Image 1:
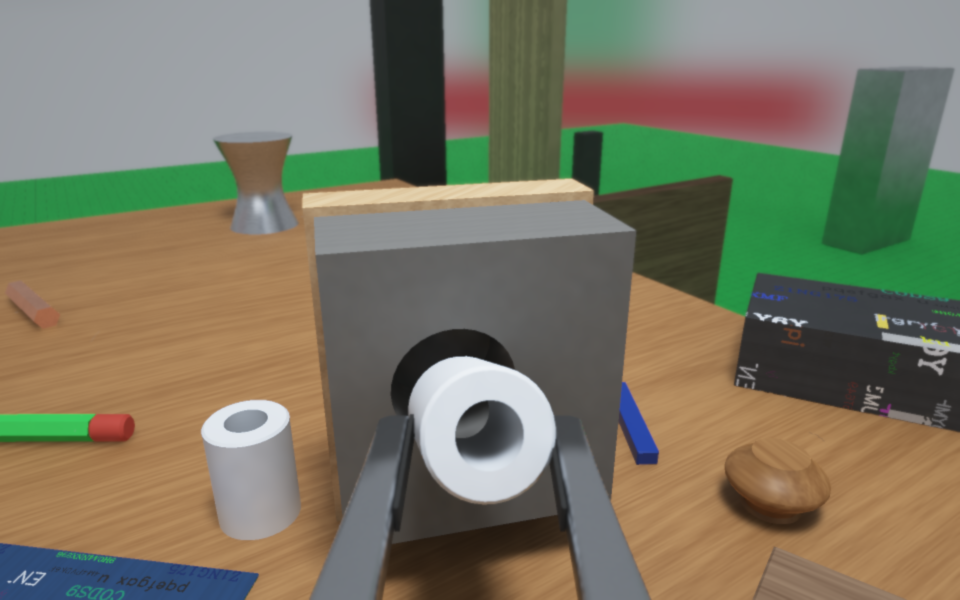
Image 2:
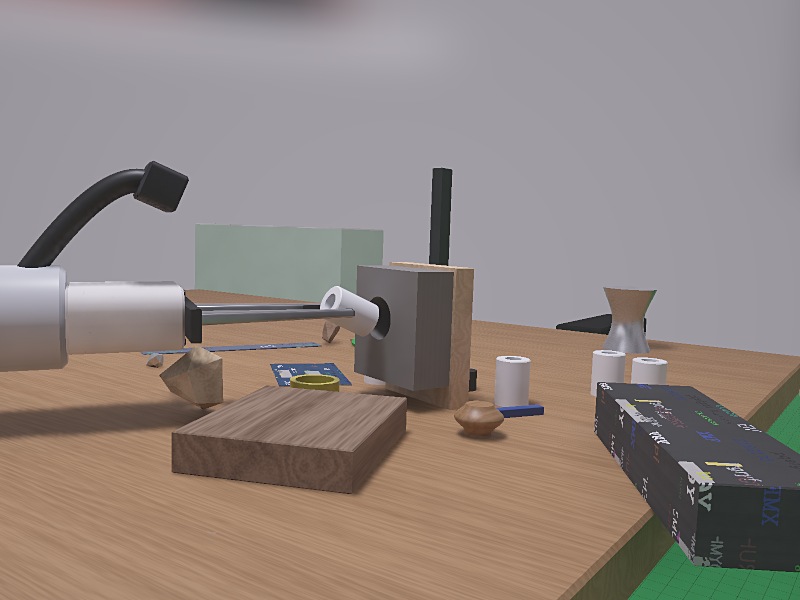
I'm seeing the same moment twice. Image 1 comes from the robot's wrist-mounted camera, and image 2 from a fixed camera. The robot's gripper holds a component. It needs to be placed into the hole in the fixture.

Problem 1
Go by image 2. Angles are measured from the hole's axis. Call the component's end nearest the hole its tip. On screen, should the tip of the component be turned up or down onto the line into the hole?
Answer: up

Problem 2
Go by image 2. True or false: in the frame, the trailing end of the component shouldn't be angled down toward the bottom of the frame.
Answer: False

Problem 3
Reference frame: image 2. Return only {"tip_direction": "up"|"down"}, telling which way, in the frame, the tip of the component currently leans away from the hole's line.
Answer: {"tip_direction": "down"}

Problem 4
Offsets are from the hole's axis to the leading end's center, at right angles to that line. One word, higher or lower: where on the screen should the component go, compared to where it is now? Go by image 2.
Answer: higher

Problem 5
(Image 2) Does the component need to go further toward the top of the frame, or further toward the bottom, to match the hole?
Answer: Further toward the top
